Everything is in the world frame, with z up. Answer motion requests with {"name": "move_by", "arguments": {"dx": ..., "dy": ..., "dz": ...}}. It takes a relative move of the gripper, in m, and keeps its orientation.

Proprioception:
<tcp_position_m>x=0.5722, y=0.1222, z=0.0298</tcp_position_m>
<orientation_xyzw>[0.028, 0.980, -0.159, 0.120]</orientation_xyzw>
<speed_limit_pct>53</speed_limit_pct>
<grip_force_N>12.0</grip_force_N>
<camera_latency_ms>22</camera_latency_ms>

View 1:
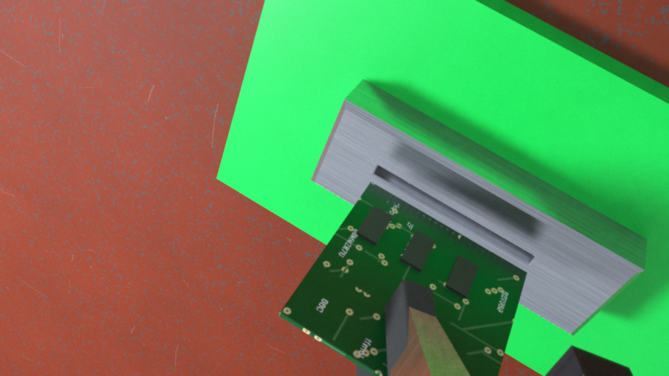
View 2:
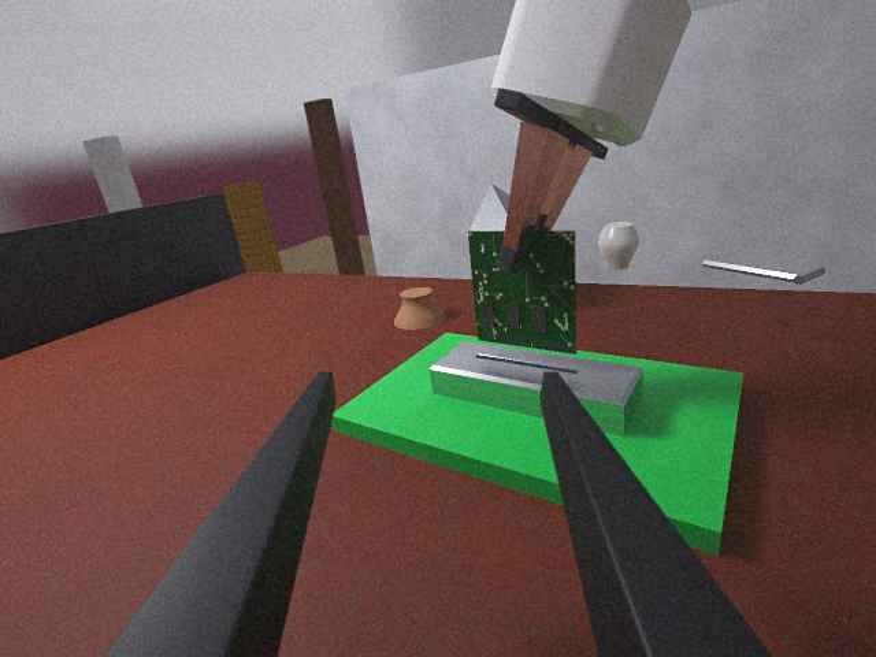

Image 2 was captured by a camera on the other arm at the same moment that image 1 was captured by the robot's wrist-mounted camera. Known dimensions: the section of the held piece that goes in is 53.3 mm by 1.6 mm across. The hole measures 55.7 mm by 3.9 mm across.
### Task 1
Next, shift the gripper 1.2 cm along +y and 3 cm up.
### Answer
{"name": "move_by", "arguments": {"dx": 0.0000, "dy": 0.0120, "dz": 0.0300}}
